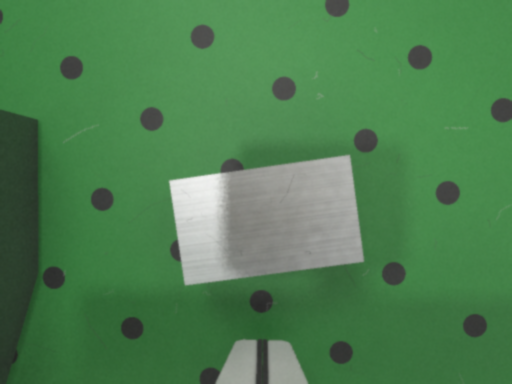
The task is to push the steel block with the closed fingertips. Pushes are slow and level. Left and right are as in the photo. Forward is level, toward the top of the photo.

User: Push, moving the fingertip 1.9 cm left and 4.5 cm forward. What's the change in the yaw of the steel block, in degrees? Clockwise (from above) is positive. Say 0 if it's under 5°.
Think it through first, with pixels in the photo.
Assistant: The push goes from (262, 346) to (202, 201).
In the photo, it goes mostly up.
The center of mass is at (266, 216).
The push's line passes left of the center of mass.
Pushing up, left of the center of mass, turns it clockwise.
Answer: 43

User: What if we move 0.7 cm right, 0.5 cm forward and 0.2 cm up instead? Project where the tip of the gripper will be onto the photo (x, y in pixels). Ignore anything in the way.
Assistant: (284, 332)

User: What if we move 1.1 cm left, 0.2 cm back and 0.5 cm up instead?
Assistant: (225, 360)

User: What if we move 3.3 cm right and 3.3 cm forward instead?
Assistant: (370, 241)

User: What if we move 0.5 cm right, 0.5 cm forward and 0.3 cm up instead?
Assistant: (279, 336)
